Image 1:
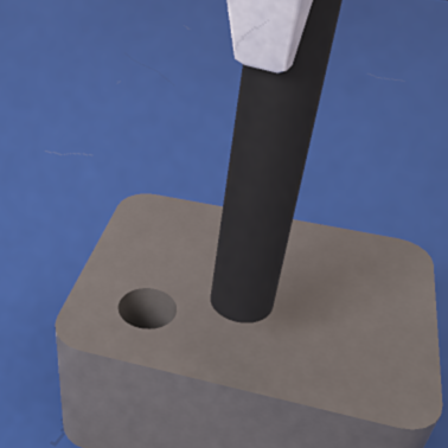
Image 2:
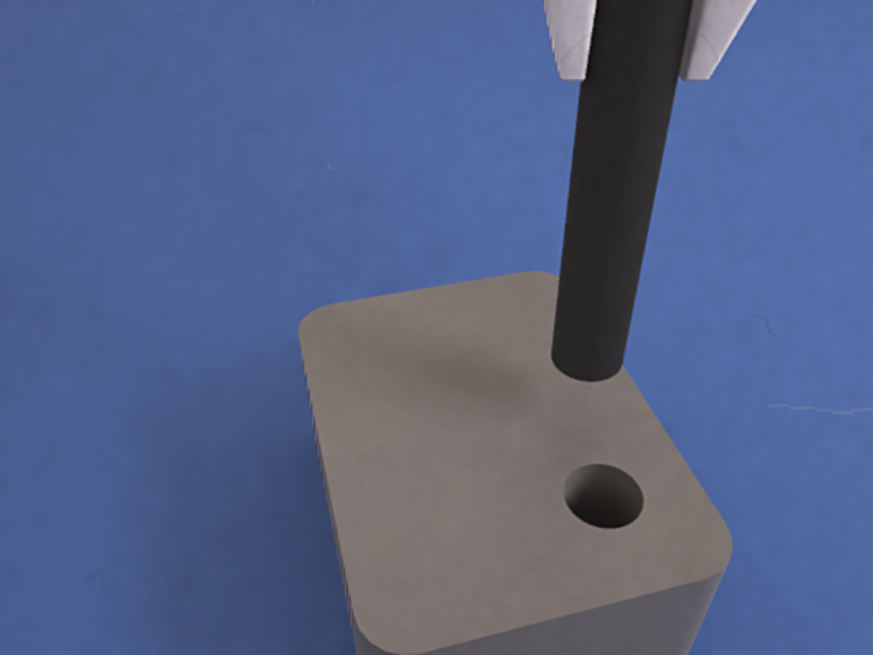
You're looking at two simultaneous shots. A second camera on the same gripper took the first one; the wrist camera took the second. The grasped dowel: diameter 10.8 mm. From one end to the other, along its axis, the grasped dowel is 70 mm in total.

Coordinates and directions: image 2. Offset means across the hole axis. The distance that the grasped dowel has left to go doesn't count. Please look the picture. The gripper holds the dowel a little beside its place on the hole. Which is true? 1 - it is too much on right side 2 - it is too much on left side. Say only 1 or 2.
2
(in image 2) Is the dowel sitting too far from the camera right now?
Yes
